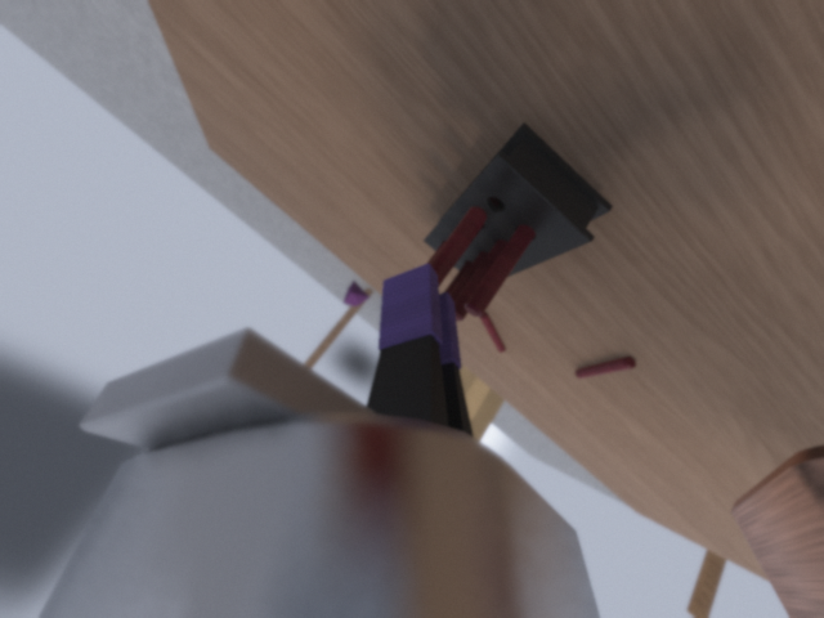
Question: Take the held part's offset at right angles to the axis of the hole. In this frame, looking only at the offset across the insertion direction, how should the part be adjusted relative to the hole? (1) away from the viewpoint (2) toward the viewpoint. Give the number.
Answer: 1
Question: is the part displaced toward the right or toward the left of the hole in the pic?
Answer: toward the left
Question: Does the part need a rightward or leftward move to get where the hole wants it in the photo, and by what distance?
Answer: Rightward, 3 mm
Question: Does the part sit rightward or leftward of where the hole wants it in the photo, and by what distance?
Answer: Leftward, 3 mm
